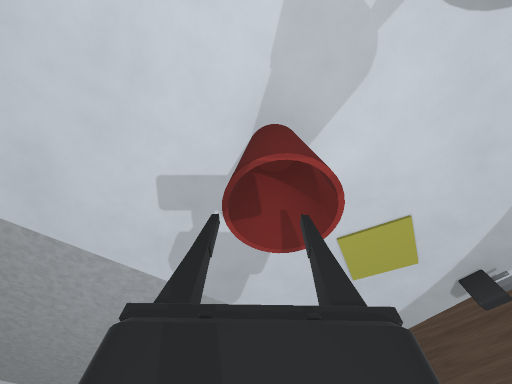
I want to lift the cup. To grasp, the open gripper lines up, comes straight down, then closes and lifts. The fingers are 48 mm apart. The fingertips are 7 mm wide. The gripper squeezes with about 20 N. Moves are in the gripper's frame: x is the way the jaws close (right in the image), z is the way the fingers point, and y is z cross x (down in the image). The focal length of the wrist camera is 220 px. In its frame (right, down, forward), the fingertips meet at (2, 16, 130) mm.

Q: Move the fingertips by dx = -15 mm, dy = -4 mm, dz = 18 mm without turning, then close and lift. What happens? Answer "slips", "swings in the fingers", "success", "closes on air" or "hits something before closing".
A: success

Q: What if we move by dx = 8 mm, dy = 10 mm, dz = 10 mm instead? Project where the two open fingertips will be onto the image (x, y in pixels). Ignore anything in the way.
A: (235, 221) and (309, 221)

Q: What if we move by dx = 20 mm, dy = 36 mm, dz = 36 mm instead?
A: (255, 226) and (314, 226)

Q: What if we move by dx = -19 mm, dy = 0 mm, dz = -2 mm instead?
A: (187, 219) and (269, 220)

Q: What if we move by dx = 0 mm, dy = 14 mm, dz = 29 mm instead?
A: (227, 208) and (292, 208)

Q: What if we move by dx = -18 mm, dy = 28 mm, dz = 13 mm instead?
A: (200, 237) and (267, 238)

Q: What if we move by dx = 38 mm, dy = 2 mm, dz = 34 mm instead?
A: (278, 192) and (345, 192)

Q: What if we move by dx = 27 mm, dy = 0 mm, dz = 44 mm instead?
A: (263, 182) and (326, 182)

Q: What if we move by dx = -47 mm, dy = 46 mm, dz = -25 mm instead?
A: (142, 303) and (221, 304)
